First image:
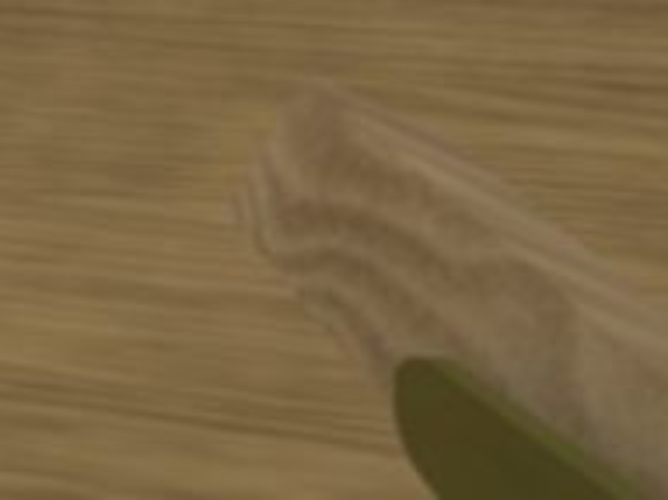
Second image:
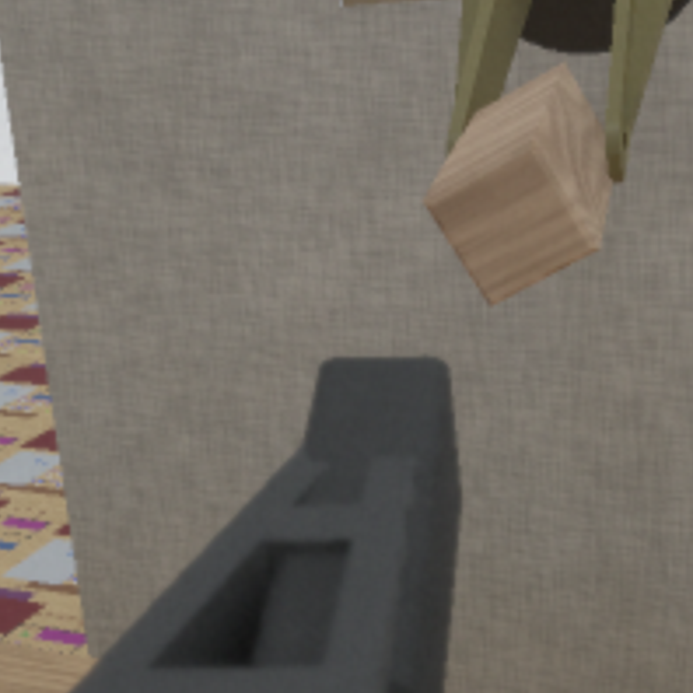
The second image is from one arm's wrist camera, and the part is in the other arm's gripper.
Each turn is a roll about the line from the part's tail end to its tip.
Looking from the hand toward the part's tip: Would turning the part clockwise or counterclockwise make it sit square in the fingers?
Counterclockwise

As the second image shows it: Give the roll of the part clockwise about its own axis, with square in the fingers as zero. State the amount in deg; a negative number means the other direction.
-25

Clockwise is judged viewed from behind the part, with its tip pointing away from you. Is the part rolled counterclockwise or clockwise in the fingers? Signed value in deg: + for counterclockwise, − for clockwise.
-25

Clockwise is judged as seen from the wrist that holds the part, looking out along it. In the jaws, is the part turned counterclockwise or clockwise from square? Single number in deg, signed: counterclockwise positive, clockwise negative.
-25
